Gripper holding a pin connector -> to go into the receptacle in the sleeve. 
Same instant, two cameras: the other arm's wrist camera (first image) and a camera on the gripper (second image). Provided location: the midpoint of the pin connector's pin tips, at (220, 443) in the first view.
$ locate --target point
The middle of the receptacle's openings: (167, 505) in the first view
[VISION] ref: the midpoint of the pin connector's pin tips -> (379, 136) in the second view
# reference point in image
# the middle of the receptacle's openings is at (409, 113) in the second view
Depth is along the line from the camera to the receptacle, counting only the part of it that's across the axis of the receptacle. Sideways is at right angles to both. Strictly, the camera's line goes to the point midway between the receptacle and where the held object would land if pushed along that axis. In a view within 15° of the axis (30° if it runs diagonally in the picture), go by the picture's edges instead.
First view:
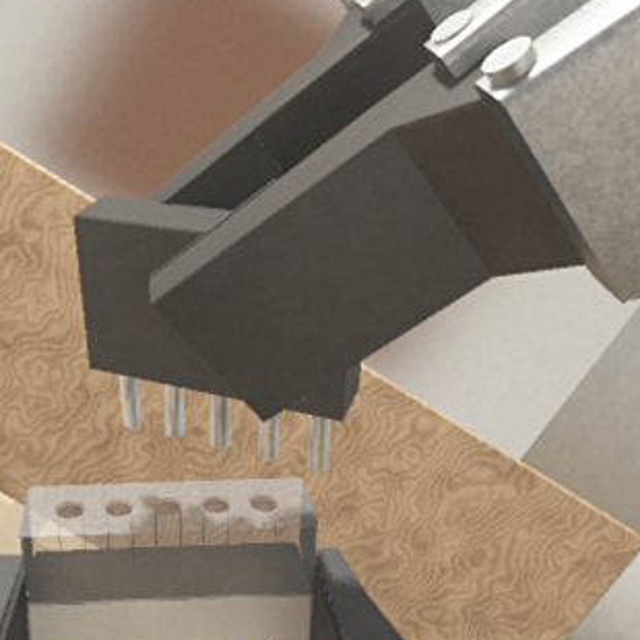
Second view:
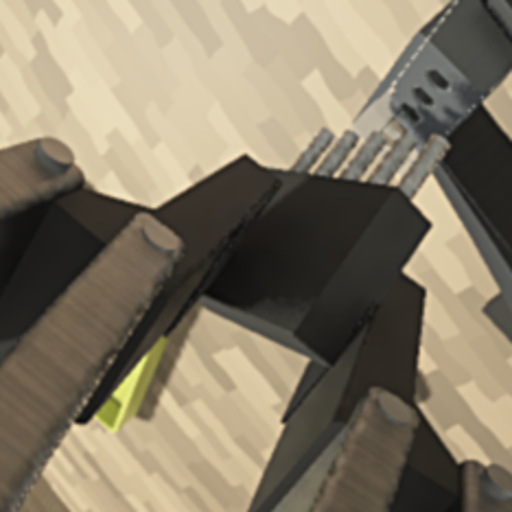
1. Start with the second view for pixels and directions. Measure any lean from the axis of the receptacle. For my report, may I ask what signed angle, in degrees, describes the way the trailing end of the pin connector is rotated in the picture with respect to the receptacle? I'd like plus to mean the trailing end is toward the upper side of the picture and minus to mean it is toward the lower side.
-7.8°
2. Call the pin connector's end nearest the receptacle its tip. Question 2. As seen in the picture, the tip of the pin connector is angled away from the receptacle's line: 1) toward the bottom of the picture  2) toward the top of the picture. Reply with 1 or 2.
2
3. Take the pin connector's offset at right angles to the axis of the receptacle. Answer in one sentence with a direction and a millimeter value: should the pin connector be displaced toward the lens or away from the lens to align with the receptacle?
It should be displaced 8.6 mm away from the lens.
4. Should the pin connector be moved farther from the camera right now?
Yes
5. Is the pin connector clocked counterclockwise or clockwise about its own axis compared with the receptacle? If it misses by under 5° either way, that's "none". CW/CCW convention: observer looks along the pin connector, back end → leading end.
Clockwise
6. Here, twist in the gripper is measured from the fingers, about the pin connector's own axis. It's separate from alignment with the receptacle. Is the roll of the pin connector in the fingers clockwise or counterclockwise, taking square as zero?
Clockwise
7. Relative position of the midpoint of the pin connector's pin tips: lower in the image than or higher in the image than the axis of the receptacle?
Higher
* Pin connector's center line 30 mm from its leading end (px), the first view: (217, 272)
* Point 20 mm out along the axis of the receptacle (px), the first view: (166, 395)
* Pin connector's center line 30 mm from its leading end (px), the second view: (273, 281)
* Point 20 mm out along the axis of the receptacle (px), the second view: (335, 188)
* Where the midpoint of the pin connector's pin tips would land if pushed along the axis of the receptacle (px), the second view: (421, 95)
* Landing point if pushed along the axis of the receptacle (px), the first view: (219, 502)
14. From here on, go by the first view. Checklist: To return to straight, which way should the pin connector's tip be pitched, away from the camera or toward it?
The tip should be pitched 7.9° toward the camera.
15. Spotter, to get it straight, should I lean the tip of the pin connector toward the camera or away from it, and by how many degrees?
Toward the camera, 7.9°
